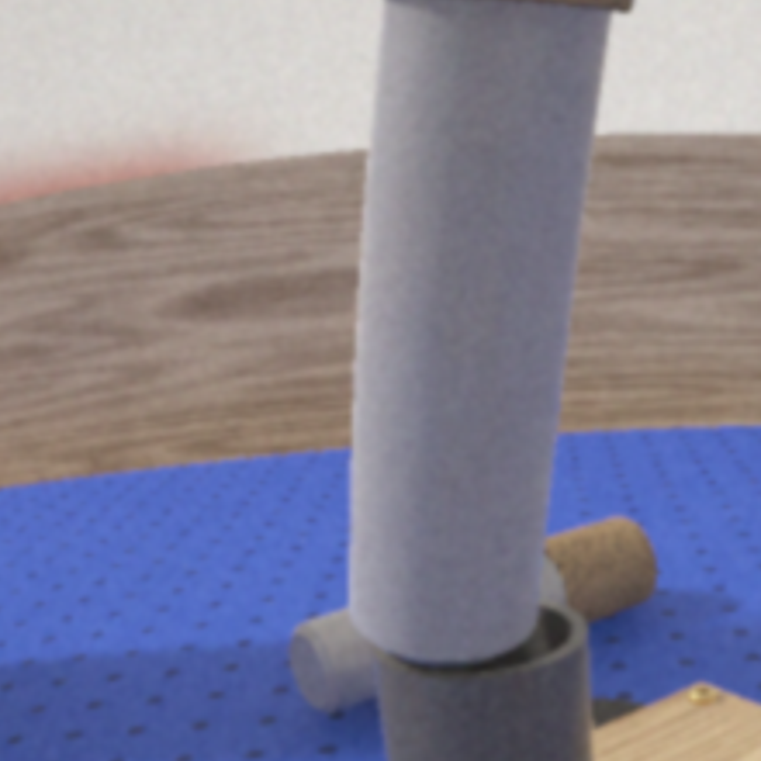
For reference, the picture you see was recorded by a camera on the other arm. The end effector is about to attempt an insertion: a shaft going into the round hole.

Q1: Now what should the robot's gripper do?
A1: Swing the shaft's back end 8° to the left and 10° away from the viewer, pivoting on its tip. Move the shaft 4.5 mm to the right and 1.0 mm away from the viewer. Then push it straight in.
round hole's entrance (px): (479, 633)
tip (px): (442, 624)
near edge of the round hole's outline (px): (484, 671)
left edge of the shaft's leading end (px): (365, 623)
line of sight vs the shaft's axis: 59°
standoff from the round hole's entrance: 2.2 mm
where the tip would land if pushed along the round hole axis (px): (444, 640)
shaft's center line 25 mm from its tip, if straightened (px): (425, 428)
